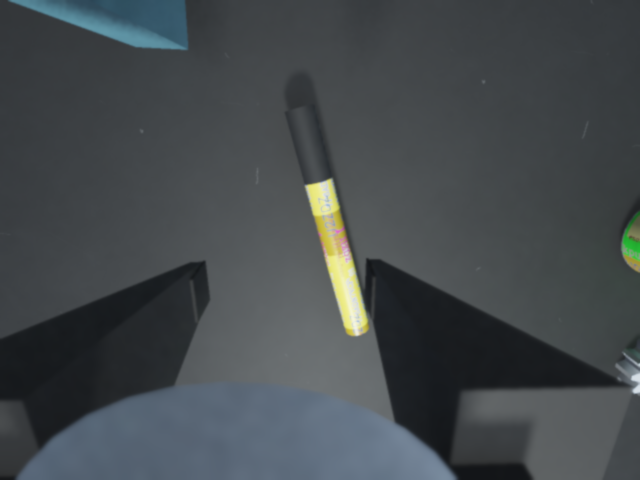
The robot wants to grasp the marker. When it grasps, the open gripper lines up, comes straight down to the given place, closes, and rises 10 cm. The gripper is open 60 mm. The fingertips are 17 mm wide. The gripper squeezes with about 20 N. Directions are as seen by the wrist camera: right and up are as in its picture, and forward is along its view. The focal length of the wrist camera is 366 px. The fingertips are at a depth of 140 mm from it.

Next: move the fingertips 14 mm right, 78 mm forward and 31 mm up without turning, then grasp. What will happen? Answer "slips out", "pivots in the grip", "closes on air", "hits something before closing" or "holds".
holds

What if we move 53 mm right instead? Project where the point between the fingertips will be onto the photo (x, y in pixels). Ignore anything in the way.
(426, 279)

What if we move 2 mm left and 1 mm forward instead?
(283, 278)
